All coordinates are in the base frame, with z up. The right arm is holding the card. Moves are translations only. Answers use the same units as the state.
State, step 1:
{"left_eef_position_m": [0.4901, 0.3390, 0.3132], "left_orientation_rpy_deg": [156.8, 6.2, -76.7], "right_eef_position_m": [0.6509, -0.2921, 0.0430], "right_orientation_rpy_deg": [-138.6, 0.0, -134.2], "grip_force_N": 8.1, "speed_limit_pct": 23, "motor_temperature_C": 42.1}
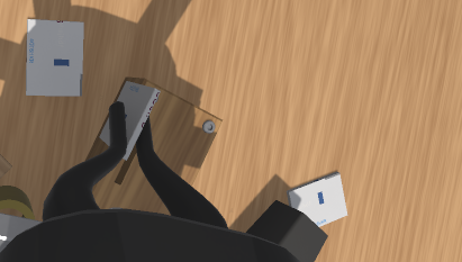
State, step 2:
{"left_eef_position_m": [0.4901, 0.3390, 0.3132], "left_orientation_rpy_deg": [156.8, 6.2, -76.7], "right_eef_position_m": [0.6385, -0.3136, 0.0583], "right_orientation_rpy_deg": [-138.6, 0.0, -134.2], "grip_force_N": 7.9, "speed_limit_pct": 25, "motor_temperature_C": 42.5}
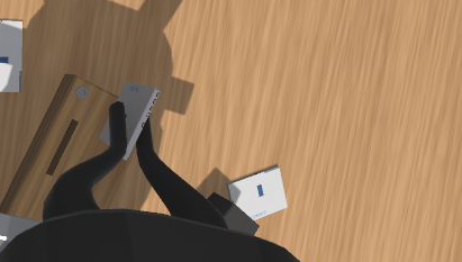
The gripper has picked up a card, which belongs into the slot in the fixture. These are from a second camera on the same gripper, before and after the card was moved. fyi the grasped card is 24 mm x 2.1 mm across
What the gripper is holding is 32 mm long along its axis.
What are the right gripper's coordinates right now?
[0.6385, -0.3136, 0.0583]
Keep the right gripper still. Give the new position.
[0.6385, -0.3136, 0.0583]
